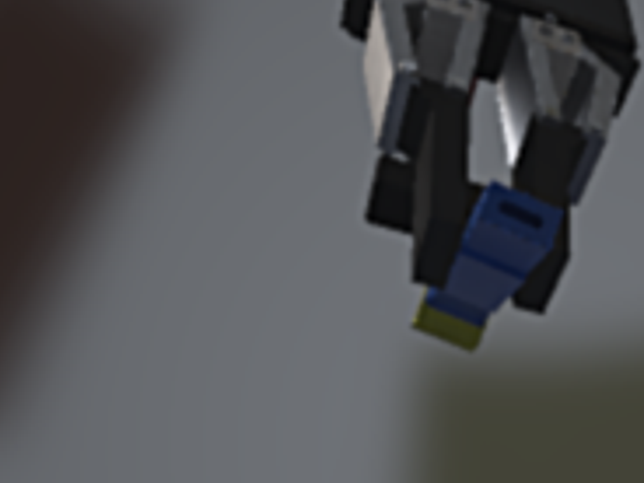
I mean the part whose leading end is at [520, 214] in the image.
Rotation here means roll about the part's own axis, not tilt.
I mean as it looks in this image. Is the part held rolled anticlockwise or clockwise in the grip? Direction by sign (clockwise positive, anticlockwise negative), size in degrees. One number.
10
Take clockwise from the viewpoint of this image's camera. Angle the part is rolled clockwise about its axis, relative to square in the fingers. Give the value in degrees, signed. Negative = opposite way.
10
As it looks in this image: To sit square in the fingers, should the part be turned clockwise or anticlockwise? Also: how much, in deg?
10 degrees anticlockwise
